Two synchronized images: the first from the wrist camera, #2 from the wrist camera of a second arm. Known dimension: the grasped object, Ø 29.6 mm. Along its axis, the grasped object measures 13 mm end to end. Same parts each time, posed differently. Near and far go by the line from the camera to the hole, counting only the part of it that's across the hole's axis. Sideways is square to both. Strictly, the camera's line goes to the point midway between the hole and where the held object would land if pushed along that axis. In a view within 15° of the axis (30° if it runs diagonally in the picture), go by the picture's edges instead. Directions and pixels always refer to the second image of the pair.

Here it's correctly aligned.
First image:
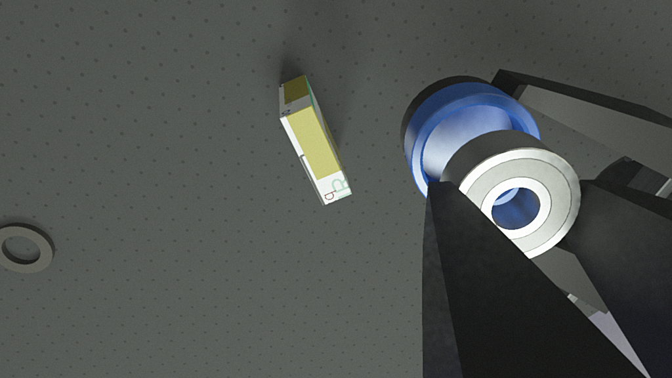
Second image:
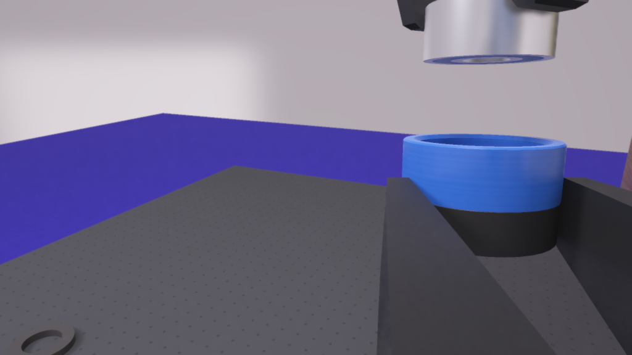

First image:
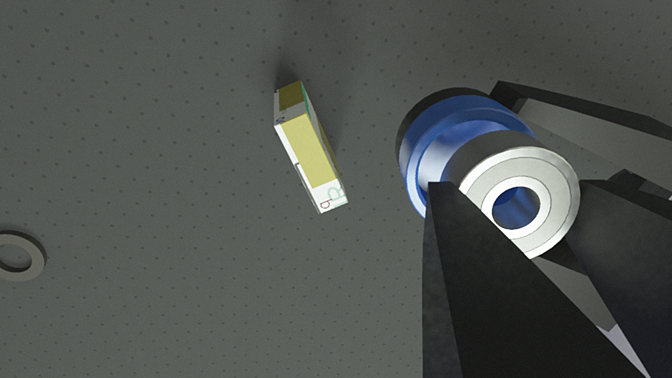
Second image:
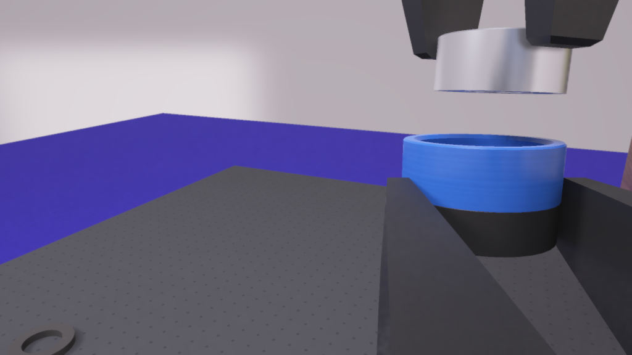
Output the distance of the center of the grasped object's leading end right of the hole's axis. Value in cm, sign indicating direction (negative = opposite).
+0.3

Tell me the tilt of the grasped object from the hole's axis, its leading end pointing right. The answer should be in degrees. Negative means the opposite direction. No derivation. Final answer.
-2
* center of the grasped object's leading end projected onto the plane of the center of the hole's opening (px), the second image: (493, 139)

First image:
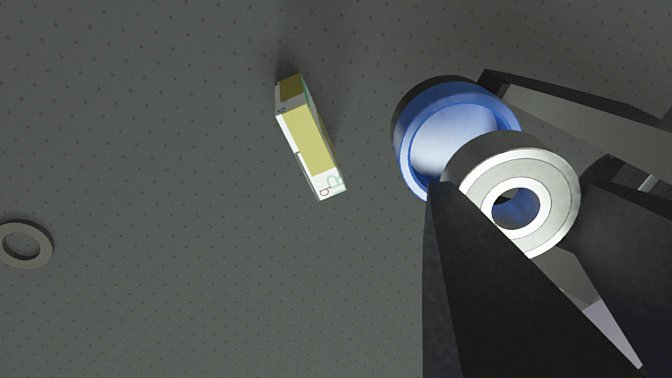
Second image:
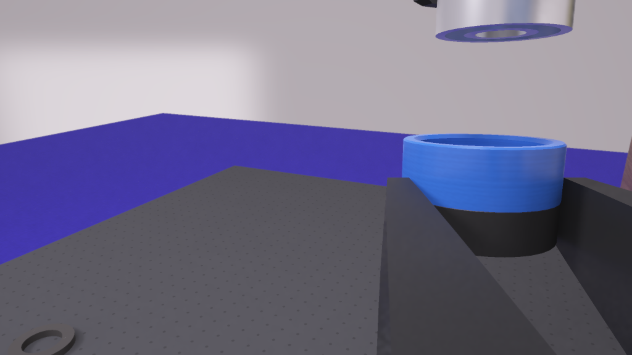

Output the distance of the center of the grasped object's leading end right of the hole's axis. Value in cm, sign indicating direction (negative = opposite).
+0.3

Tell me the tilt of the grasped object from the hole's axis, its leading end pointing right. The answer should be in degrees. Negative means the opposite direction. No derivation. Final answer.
0
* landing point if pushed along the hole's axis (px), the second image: (492, 140)

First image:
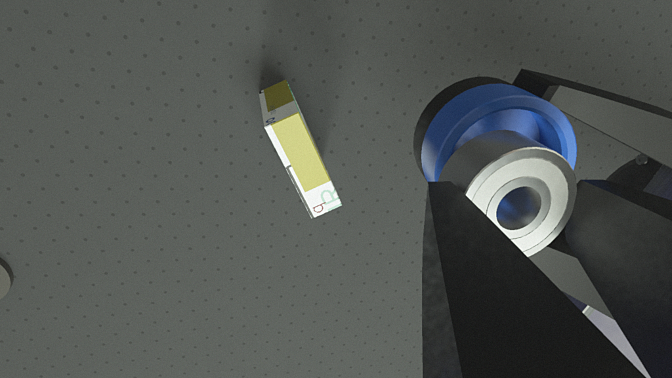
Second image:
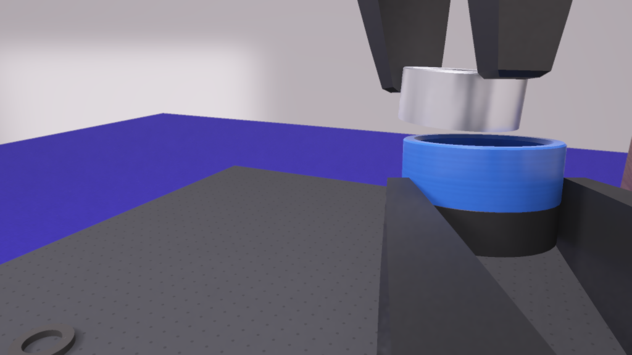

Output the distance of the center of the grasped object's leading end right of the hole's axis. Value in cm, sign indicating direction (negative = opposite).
-0.6

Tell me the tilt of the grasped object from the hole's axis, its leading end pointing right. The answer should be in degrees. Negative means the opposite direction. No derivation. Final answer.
-5
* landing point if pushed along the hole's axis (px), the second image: (455, 138)

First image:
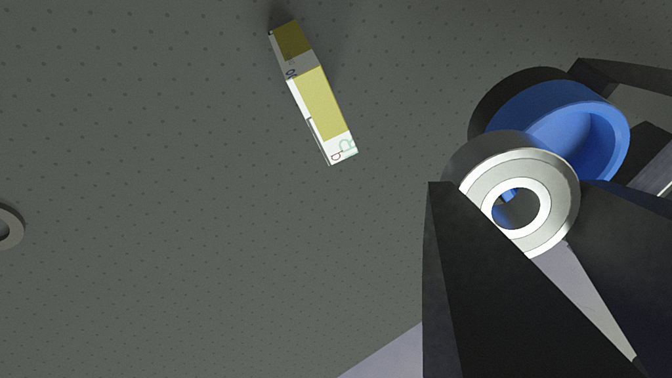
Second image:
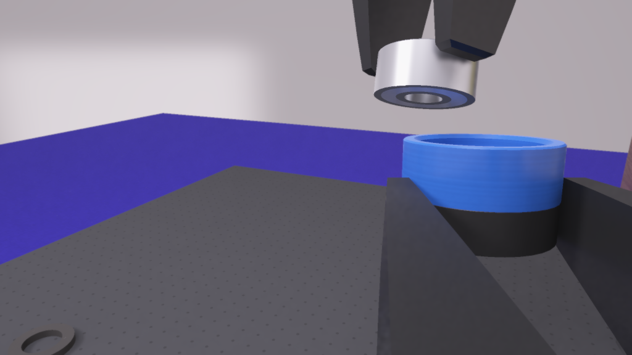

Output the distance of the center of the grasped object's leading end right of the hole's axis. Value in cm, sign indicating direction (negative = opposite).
-1.6

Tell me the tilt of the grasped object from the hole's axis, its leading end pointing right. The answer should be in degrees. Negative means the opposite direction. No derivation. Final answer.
-3
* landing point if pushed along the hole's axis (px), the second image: (421, 132)
